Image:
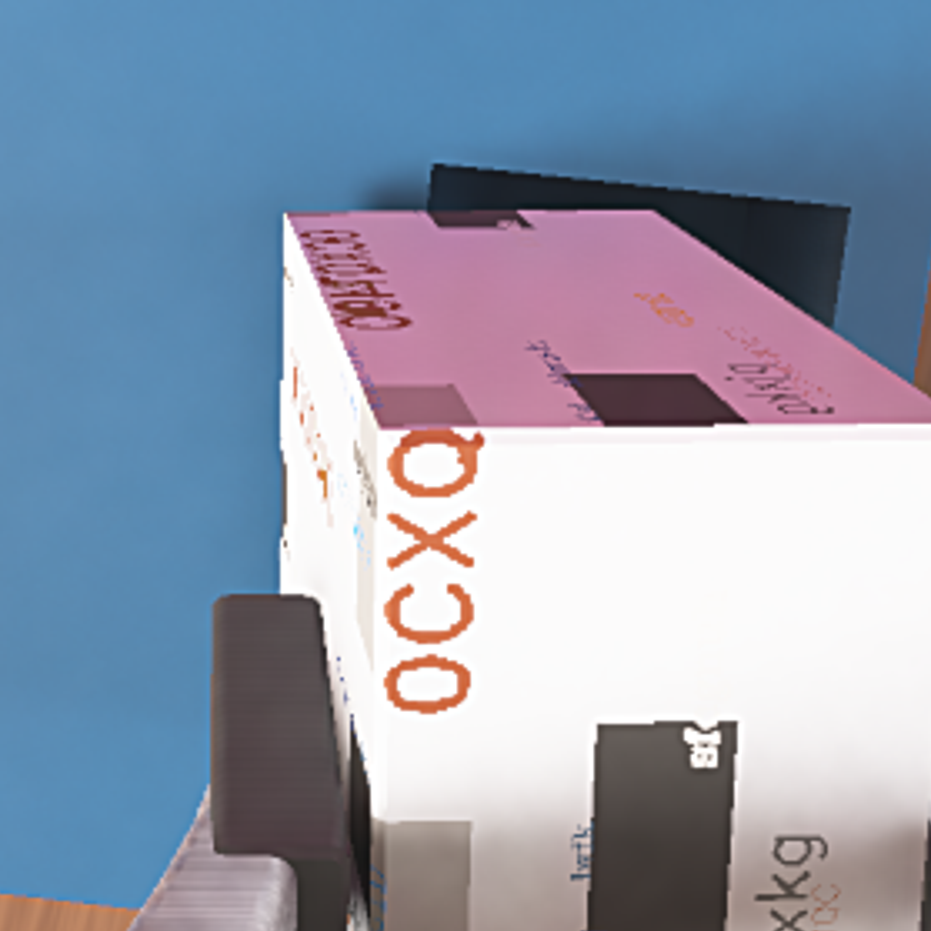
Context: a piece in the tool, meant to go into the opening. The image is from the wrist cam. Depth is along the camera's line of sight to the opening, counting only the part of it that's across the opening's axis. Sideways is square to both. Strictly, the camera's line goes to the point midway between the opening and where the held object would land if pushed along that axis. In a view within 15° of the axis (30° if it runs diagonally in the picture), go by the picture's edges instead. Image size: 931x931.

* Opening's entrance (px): [601, 484]
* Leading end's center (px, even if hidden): [459, 483]
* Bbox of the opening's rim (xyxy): [363, 162, 851, 793]
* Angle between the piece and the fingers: 6 deg
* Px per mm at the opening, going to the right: 11.3
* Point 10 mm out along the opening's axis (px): [620, 516]
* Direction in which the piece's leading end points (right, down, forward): [-0.05, -0.19, 0.98]
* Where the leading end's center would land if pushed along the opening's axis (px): [456, 474]

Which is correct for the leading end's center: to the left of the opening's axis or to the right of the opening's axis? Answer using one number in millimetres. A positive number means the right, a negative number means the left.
-11.3

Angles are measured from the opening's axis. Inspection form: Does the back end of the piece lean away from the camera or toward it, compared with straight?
The back end leans 5° away from the camera.

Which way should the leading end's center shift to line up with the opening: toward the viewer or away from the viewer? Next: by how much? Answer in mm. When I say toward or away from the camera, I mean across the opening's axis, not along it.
Away, 6.2 mm

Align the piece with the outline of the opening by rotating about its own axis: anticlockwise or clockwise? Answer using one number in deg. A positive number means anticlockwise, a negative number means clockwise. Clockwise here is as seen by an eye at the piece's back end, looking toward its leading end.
-6
